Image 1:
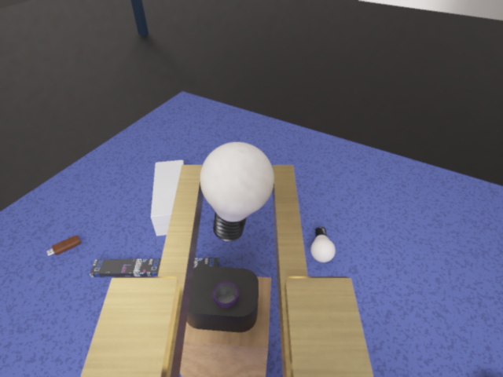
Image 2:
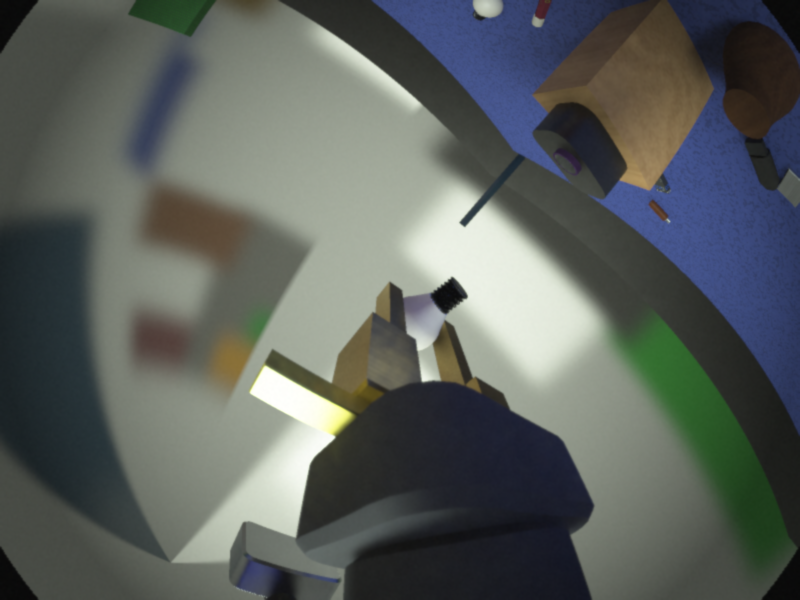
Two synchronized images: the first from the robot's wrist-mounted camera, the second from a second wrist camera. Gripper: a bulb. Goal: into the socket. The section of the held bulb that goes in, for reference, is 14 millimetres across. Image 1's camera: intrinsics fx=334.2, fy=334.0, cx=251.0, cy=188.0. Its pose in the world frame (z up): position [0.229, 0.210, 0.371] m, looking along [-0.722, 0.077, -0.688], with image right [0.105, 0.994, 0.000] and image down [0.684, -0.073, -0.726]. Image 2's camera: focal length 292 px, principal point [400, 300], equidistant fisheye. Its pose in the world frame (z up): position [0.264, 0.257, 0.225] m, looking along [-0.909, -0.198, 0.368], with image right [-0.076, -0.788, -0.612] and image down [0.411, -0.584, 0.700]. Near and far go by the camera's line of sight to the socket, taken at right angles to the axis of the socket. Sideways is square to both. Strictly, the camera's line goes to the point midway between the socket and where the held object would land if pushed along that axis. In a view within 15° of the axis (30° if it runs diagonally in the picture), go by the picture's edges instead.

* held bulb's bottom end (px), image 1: [228, 230]
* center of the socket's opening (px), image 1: [225, 293]
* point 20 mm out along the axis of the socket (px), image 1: [224, 276]
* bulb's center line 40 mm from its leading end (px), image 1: [240, 161]
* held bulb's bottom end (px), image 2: [460, 286]
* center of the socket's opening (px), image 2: [565, 164]
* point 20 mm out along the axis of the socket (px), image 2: [543, 189]
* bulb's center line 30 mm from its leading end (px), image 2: [414, 322]
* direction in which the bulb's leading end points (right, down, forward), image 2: [0.73, -0.60, -0.32]
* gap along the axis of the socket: 8.68 cm
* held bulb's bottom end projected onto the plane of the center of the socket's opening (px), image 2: [575, 157]
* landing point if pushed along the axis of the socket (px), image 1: [234, 318]
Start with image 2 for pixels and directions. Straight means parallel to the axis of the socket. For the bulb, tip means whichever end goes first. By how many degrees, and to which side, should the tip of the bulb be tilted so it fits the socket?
9° to the left
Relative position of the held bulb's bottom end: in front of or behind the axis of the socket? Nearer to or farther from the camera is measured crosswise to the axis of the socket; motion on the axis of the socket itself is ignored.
in front
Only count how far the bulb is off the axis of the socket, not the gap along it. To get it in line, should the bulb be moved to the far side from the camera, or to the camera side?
To the far side from the camera, 18.5 mm.
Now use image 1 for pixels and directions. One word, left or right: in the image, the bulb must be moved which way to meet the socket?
left
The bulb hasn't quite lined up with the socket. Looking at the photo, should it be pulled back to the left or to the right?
It should be pulled back to the left.
